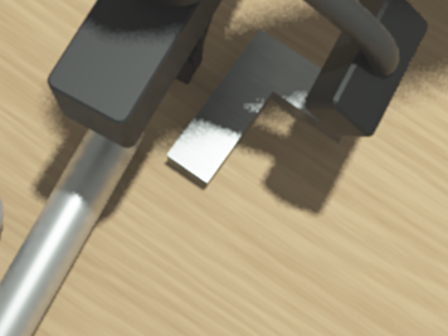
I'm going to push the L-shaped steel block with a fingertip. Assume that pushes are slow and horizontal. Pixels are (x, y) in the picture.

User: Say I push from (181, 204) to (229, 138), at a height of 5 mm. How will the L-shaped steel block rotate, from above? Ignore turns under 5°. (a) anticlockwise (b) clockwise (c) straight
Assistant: c
